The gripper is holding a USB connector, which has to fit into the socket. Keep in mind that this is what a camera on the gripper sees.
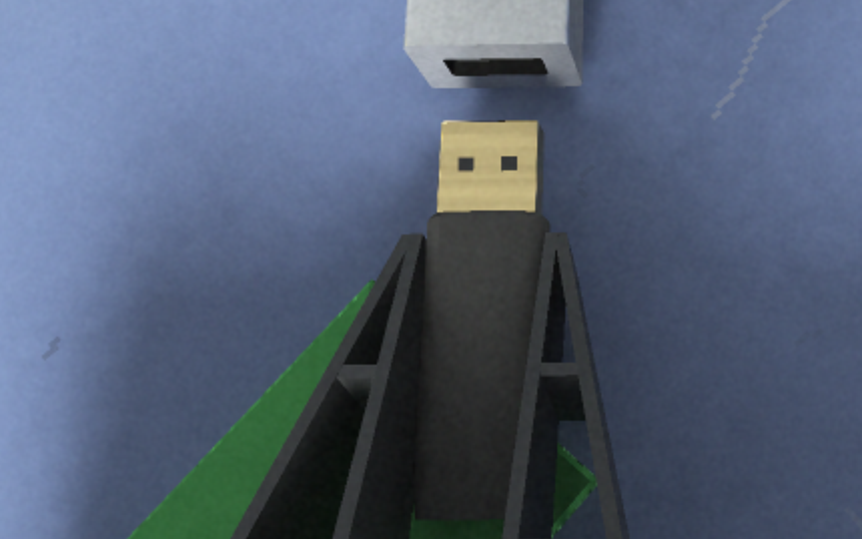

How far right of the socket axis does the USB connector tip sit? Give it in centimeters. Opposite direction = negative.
0.00
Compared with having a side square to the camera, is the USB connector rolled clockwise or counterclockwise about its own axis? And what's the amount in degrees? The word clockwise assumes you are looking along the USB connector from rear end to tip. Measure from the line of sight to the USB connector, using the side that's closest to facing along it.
14° counterclockwise
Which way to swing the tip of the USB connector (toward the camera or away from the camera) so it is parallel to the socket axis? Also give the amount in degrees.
0°
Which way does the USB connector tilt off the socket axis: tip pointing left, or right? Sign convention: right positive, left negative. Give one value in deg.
0
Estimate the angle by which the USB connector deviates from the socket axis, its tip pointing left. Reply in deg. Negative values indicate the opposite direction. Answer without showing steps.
0
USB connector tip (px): (493, 126)
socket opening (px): (496, 67)
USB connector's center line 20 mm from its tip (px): (487, 282)
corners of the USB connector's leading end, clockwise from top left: (440, 120), (538, 119), (545, 132), (451, 134)
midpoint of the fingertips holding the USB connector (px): (491, 250)
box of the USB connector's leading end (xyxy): [440, 119, 545, 134]
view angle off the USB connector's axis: 69°
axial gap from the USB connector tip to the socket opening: 0.81 cm
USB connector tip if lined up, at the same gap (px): (493, 126)
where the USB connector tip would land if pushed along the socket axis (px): (496, 67)
